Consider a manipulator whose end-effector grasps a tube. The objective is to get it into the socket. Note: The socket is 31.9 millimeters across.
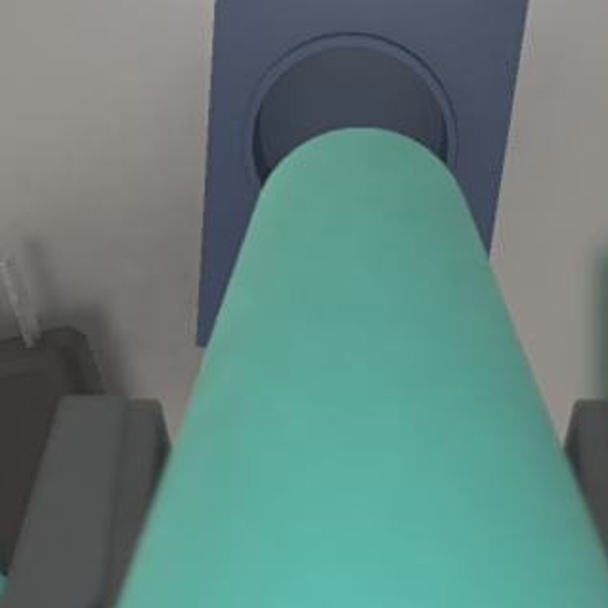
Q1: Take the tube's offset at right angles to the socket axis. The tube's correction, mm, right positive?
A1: -1.9 mm

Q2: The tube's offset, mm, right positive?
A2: 1.9 mm

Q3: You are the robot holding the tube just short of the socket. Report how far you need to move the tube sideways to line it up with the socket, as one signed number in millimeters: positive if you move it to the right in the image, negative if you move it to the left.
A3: -1.9 mm

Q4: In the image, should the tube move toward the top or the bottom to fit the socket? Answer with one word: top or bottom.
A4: top

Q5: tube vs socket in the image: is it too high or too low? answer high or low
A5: low

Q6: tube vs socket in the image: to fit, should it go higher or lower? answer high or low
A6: high

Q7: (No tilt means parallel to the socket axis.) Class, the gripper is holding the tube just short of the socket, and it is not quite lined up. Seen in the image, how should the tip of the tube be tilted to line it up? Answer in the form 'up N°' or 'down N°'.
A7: up 2°

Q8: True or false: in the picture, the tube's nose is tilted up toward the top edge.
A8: False

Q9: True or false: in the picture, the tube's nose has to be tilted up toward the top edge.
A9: True
